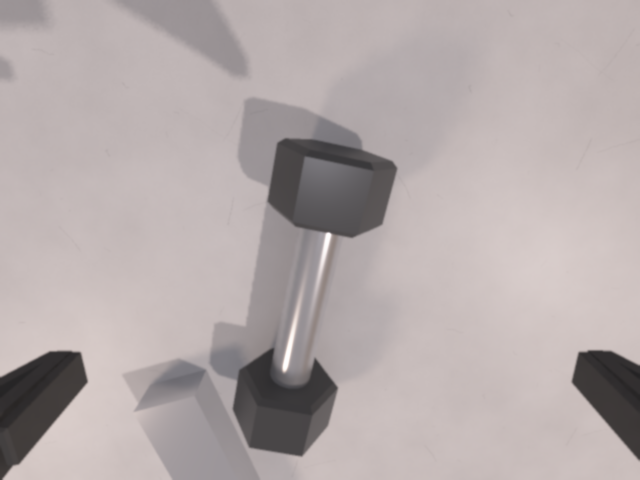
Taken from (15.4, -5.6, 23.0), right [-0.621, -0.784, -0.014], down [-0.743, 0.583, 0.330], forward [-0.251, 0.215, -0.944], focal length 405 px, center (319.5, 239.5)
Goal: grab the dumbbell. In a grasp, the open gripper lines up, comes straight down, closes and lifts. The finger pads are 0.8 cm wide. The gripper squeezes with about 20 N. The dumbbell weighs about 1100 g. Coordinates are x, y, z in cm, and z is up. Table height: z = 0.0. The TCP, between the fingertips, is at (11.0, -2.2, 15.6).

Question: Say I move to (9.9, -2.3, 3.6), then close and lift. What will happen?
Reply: It slips out of the fingers as they lift.
